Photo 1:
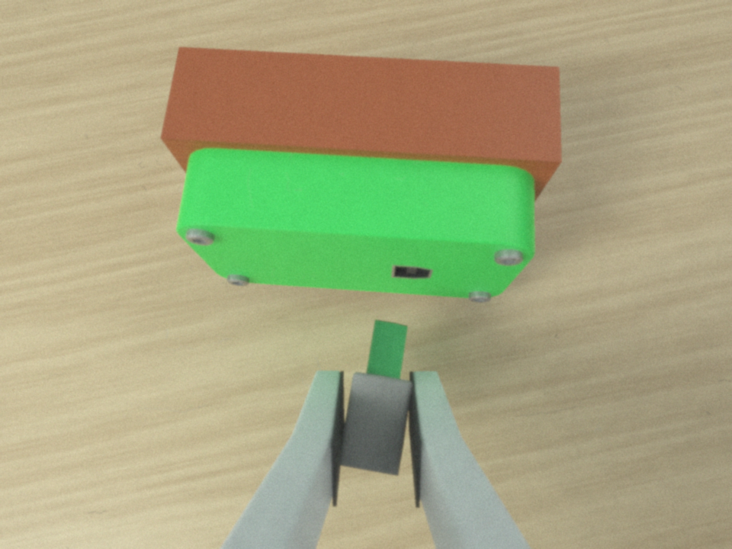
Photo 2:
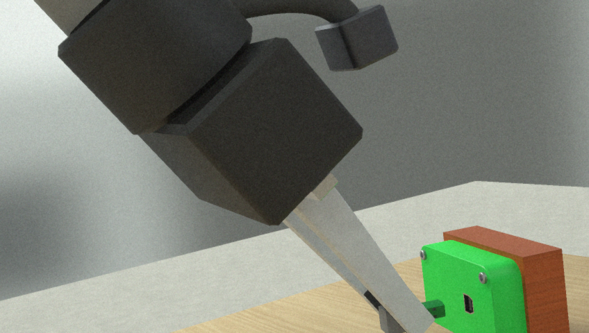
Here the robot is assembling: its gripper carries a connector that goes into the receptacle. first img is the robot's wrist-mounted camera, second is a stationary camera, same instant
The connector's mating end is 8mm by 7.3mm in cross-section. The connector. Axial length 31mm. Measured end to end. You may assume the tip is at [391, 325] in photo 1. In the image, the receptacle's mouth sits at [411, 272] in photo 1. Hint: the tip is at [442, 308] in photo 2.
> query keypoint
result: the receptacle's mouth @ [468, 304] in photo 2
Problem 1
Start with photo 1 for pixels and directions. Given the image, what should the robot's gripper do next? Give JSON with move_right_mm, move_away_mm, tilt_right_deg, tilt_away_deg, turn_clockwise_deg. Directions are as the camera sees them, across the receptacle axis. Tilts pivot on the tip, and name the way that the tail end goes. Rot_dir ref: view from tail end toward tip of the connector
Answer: {"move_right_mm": 3.9, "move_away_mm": -0.4, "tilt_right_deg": 5, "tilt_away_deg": 0, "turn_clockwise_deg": 0}
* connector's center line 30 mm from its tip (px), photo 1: [369, 464]
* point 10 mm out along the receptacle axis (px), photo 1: [409, 315]
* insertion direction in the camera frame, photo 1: [0.08, -0.96, 0.28]
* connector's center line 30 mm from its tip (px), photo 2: [384, 320]
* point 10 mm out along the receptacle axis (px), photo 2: [450, 308]
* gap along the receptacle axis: 12 mm
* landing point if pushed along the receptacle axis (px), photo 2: [464, 303]
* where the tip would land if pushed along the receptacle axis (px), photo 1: [394, 272]
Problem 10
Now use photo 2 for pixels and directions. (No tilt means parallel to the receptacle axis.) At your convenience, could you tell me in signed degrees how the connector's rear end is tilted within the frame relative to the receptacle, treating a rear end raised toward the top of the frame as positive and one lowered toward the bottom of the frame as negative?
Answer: +2°
